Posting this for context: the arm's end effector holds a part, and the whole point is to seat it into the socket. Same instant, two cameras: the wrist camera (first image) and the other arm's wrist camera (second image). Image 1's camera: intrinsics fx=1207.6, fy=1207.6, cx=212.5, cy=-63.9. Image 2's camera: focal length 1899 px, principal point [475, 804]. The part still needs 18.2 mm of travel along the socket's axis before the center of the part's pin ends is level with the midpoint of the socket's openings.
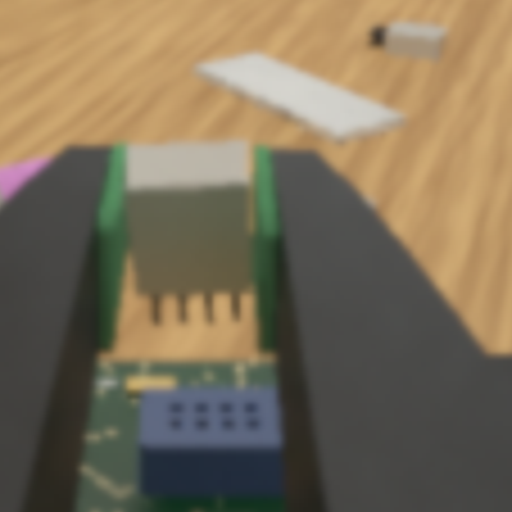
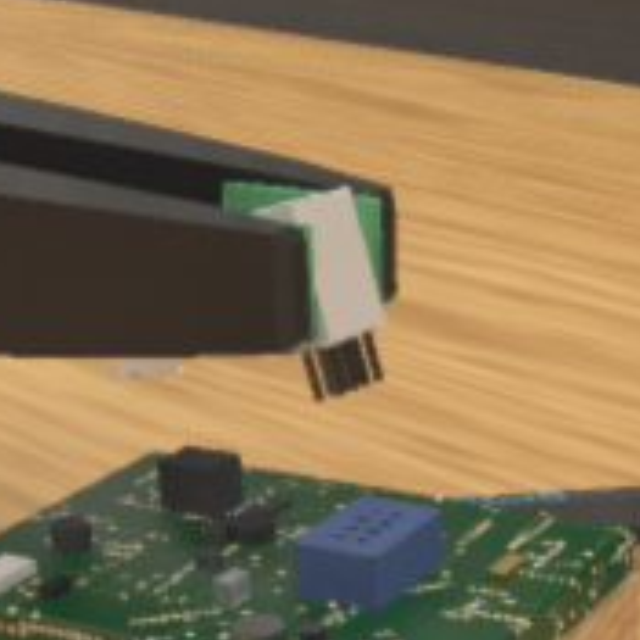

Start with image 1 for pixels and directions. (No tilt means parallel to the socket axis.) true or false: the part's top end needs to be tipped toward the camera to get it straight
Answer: false
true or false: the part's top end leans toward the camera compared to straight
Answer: true
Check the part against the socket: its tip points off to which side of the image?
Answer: Right
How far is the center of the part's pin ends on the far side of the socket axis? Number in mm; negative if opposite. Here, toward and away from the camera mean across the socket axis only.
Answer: -4
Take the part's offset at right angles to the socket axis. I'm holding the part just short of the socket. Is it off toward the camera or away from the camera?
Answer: It's off toward the camera.
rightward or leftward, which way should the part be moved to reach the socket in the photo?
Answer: rightward
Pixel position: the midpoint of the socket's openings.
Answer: [214, 415]
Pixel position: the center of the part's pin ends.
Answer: [197, 310]
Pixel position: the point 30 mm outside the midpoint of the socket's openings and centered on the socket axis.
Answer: [218, 216]
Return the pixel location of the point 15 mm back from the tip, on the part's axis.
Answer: [191, 228]
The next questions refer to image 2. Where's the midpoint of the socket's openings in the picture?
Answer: [368, 525]
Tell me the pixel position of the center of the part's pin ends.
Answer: [350, 390]
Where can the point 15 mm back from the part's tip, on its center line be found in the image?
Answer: [319, 282]
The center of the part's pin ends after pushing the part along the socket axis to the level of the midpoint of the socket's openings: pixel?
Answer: [354, 514]
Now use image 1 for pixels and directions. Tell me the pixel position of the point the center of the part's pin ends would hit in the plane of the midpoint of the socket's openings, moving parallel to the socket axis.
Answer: [194, 431]
